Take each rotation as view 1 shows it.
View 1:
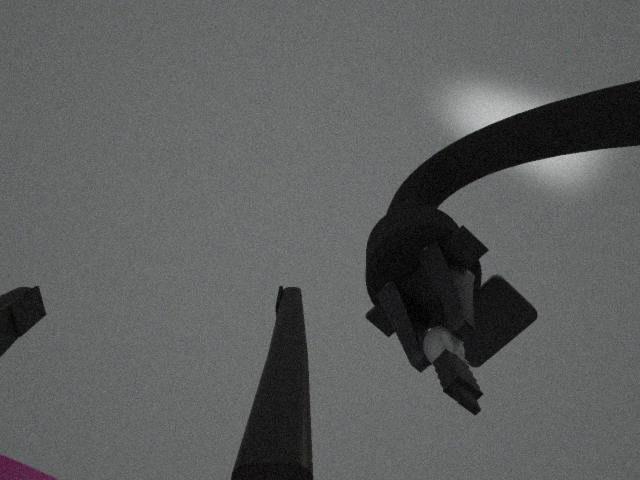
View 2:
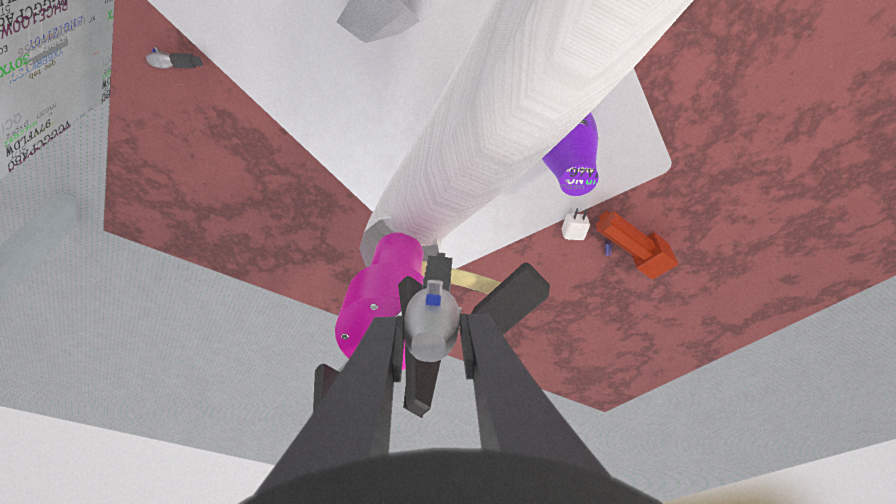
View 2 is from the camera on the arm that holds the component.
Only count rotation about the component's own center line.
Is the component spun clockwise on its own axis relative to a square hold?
No
